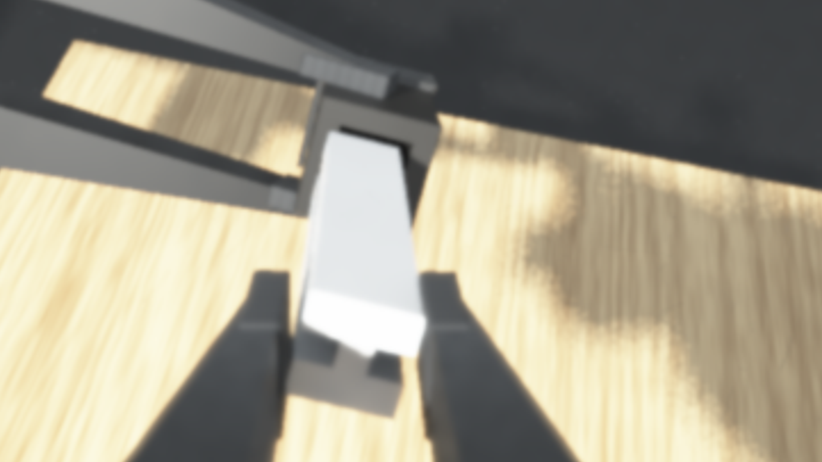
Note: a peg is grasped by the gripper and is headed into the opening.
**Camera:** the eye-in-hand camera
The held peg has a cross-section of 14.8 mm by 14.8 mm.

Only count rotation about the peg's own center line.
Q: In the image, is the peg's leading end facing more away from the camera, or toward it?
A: Away
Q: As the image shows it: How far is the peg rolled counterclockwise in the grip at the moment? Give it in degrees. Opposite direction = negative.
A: -14
